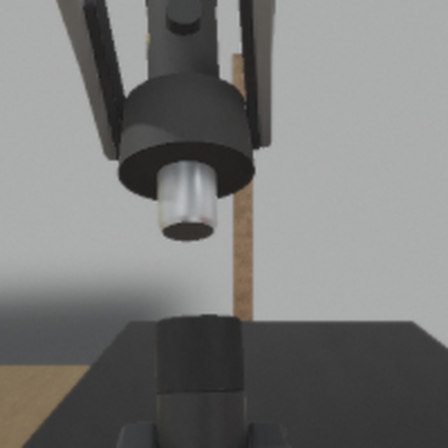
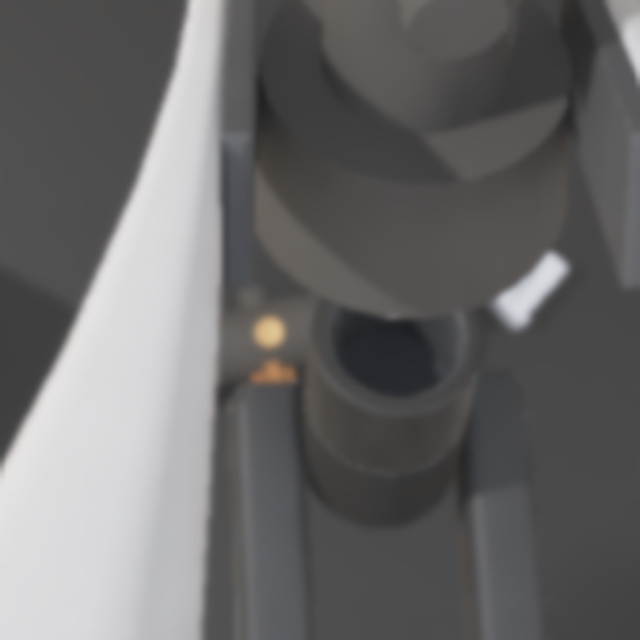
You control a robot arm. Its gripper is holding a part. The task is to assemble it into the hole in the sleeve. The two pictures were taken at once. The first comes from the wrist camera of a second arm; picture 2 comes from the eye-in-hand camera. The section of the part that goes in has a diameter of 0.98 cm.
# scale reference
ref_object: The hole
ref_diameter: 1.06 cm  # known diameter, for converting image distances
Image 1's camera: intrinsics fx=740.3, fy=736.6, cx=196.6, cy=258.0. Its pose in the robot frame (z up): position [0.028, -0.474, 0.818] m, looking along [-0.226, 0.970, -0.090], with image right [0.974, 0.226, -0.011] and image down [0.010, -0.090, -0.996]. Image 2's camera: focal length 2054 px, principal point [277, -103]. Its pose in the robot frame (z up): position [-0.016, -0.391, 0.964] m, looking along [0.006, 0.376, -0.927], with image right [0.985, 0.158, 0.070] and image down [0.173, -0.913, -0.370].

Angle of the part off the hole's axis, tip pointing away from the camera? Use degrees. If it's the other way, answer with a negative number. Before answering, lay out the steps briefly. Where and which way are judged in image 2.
Tip at [397, 271]
20 mm back along its center line: [412, 95]
If it were straight, that would be at [418, 129]
The difference has a component of 33.7 px away from the camera
At about 12.33 px/mm, that's 33.7 / 12.33 = 2.7 mm
Its rear end leans asin(2.7 / 20) = 8° that way, so its tip points toward the camera
Final answer: -8
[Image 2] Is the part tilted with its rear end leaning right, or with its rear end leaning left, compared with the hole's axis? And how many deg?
Left, 2°
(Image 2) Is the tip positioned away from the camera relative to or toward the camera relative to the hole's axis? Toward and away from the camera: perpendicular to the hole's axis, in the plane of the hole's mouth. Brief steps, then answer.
Image 2: tip at [397, 271], hole at [396, 334]
Image 1: tip at [188, 231], hole at [198, 320]
Let g be the gap along the axis, d the offset away from image 2's camera, and s the offset to the right in image 2
s ≈ -0.7 mm
In image 2 it looks 4.5 mm out along the axis: 0.46 g + 0.89 d = 4.5
In image 1 it looks 14.4 mm out along the axis: 0.99 g - 0.12 d + 0.03 s = 14.4
Solving: g = 14.3 mm, d = -2.3 mm
Final answer: Toward
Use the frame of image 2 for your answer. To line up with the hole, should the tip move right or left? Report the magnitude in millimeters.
Right, 0.7 mm
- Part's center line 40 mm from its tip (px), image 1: [182, 27]
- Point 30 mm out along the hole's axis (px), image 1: [192, 144]
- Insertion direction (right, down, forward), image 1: [0.03, 0.98, -0.21]
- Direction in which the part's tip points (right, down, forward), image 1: [0.03, 0.94, -0.34]
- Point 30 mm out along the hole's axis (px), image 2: [427, 137]
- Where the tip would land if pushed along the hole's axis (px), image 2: [384, 357]
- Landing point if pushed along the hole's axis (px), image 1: [190, 319]
